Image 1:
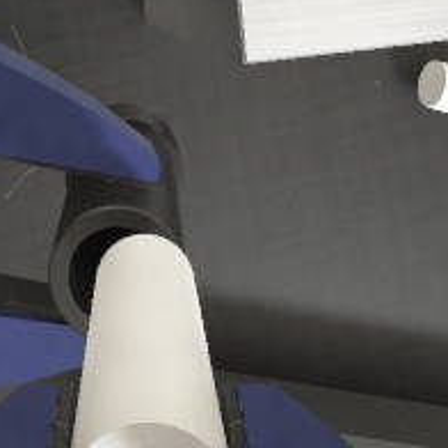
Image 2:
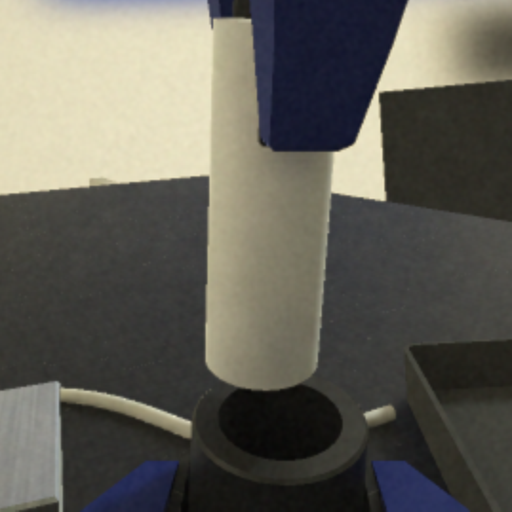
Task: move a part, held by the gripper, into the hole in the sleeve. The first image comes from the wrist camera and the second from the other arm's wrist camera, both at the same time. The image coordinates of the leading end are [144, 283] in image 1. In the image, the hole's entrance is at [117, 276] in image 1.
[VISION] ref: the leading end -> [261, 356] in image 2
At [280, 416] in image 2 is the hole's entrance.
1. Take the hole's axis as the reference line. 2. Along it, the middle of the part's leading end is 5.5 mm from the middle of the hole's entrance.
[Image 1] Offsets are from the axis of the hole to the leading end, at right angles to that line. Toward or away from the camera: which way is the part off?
Toward the camera
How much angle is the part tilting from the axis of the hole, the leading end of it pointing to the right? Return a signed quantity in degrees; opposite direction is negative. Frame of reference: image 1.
0
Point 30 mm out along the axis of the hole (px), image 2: [293, 175]
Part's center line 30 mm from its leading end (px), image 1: [148, 420]
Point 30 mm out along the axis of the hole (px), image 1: [110, 403]
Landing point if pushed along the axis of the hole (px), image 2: [259, 397]
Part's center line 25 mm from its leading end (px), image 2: [271, 162]
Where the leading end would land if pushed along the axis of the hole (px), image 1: [144, 265]
